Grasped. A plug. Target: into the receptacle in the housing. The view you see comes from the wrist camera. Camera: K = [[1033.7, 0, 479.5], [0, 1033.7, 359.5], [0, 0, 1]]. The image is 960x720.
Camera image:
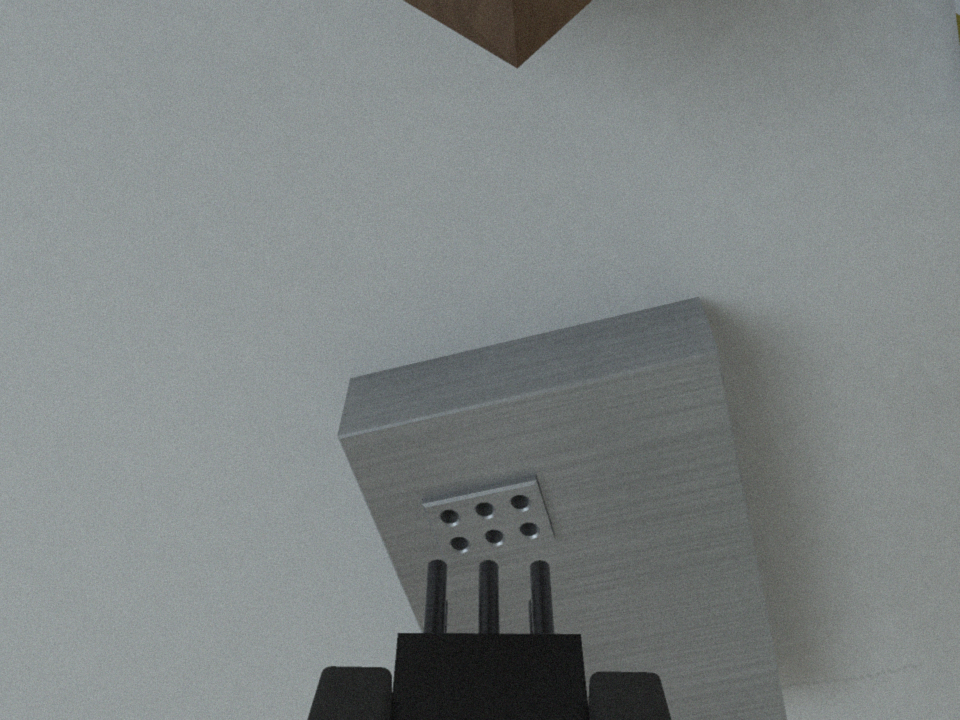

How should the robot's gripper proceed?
Twist the plug 16° counterclockwise, as seen from its tail end. Move the plug 21.3 mm away from the camera. Then slide it straight in.
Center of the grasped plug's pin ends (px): (488, 585)
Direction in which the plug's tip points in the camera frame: [0.00, -0.55, 0.84]
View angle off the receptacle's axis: 40°
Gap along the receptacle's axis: 34.5 mm
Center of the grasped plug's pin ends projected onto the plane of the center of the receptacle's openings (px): (490, 397)
